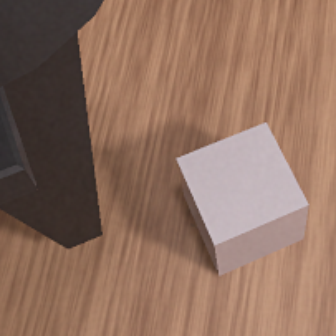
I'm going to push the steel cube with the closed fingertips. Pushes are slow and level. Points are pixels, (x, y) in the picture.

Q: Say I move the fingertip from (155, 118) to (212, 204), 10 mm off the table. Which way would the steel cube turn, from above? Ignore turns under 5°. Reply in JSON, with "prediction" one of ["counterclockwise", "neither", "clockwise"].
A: {"prediction": "counterclockwise"}
